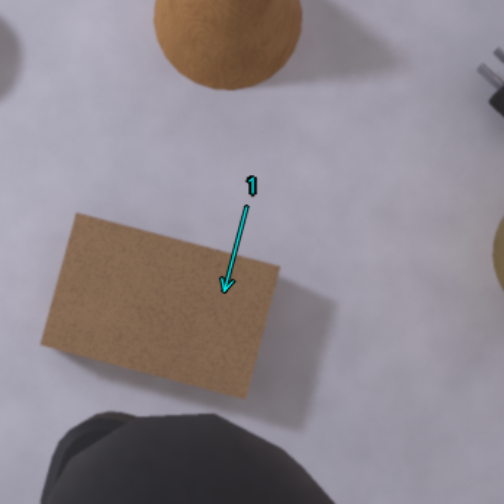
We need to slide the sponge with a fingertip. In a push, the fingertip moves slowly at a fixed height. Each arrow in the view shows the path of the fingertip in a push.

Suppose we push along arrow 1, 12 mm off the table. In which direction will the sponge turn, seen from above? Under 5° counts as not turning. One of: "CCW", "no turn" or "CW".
CW
